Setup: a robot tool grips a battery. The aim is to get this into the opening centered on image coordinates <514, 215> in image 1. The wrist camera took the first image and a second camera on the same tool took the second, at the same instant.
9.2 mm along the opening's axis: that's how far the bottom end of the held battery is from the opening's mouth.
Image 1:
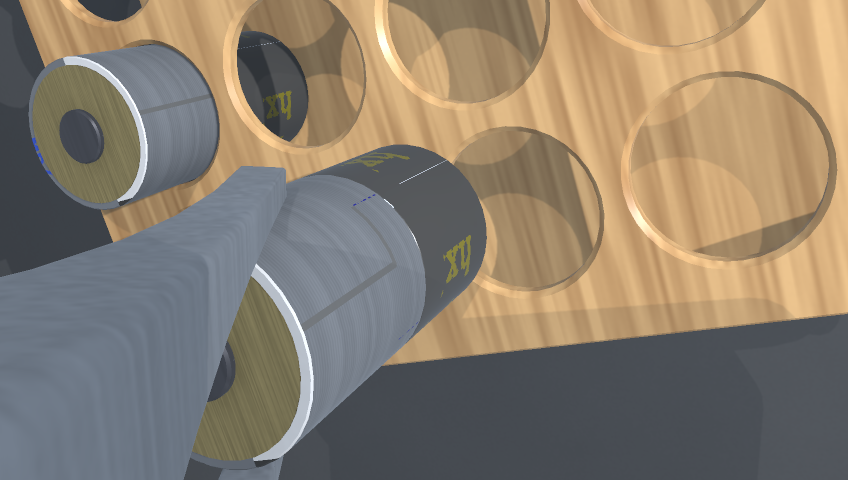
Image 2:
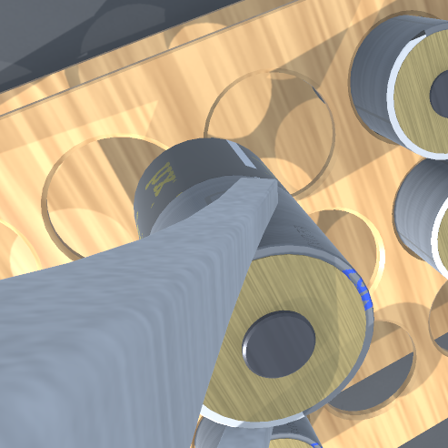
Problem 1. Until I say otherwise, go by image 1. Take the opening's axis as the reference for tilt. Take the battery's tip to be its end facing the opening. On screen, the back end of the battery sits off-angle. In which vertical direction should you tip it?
Down
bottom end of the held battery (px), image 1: [408, 227]
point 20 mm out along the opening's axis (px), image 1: [468, 256]
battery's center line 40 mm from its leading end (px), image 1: [257, 320]
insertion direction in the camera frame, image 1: [0.41, -0.31, 0.86]
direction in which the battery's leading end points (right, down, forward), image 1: [0.40, -0.27, 0.87]
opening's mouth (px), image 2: [124, 206]
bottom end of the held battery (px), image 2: [208, 205]
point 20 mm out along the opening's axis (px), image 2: [132, 243]
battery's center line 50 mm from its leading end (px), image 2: [277, 342]
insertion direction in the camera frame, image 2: [-0.41, -0.34, 0.85]
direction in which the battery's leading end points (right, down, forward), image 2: [-0.40, -0.38, 0.83]
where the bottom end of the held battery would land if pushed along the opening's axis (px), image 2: [200, 191]
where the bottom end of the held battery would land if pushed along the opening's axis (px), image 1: [431, 210]
